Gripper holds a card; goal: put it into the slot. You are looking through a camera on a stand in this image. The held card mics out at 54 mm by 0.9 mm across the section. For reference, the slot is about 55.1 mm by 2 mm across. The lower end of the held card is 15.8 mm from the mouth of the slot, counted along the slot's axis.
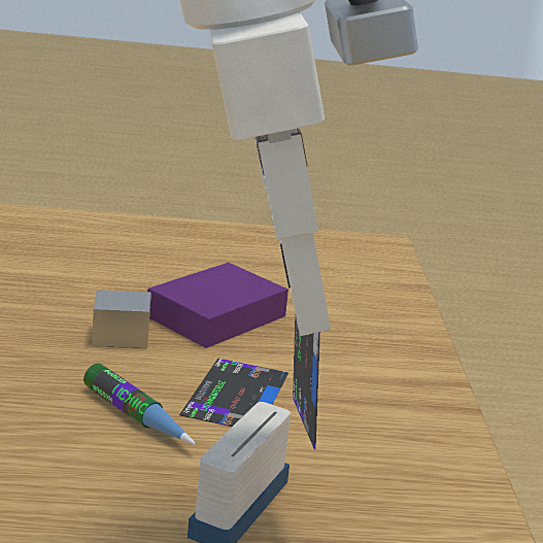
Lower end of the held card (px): (303, 423)
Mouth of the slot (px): (254, 433)
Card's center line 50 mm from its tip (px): (306, 341)
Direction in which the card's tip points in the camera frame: [-0.03, 0.95, 0.30]
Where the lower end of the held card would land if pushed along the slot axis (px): (300, 448)
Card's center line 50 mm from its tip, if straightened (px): (313, 341)
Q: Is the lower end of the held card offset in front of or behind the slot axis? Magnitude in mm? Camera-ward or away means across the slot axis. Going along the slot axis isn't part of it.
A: In front, 10.0 mm
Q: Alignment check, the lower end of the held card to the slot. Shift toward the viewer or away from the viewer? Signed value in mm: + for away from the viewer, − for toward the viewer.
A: 10.0
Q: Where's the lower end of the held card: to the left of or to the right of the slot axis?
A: Right
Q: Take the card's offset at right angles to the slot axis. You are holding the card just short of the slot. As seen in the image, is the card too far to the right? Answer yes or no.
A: Yes
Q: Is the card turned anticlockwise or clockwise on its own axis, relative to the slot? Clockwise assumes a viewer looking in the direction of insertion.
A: Anticlockwise
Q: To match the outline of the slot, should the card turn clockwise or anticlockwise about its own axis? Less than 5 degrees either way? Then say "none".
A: Clockwise
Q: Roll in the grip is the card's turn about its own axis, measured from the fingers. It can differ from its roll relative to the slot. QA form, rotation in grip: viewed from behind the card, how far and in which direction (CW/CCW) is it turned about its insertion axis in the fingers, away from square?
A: 6.4° CCW
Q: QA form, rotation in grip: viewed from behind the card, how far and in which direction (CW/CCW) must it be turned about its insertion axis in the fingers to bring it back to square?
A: 6.4° CW
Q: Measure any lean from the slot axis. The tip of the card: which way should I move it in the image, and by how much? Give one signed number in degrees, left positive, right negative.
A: 4.4°
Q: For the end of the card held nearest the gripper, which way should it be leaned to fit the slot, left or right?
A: right
